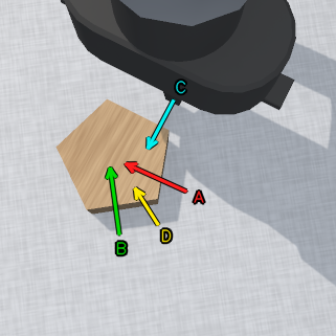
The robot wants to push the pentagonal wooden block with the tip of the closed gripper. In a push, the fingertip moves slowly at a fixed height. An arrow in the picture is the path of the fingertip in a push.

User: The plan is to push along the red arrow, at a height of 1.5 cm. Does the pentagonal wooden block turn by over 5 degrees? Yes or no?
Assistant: No
